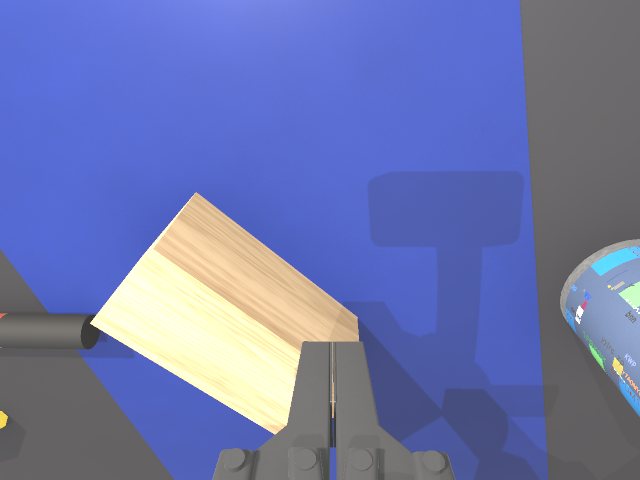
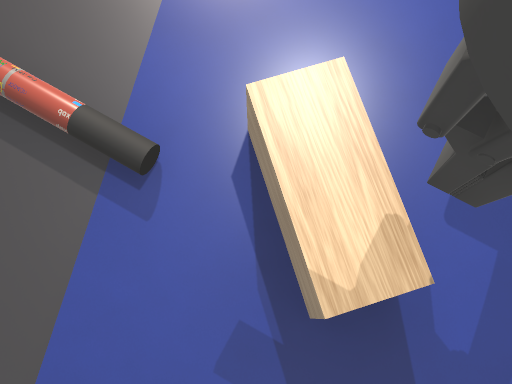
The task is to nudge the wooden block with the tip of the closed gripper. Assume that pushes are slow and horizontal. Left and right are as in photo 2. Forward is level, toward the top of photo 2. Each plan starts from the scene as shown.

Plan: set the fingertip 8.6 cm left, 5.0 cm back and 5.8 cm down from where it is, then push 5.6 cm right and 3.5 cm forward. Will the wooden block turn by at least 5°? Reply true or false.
true

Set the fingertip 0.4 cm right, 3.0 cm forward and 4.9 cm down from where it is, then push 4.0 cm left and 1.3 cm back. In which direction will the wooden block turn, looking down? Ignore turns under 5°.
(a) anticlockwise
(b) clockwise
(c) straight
a

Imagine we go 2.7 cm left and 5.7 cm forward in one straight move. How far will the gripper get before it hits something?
All the way

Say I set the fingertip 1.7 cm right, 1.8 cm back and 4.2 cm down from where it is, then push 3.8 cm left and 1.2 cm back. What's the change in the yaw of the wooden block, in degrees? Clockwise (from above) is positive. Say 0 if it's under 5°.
26

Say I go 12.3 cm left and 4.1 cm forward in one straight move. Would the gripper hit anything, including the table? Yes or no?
No

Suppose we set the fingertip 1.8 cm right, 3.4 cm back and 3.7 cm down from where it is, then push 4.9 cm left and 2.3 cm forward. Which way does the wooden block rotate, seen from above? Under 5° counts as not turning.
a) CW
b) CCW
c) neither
a

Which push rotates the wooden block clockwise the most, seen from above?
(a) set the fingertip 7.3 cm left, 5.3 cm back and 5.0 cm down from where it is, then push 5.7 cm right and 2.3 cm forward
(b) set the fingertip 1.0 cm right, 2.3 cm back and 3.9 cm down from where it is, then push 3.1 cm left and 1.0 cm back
(b)
